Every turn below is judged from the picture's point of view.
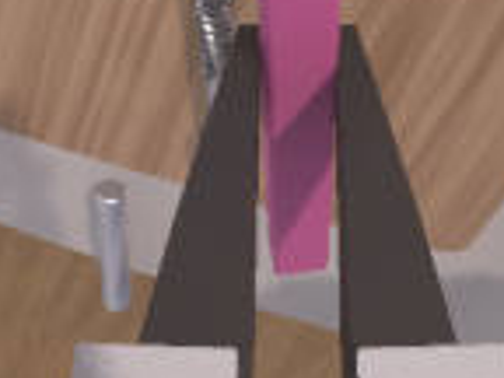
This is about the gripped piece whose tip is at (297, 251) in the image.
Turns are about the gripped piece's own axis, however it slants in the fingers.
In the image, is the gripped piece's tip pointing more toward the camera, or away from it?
away
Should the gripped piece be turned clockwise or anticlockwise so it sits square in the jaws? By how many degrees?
clockwise, 9°
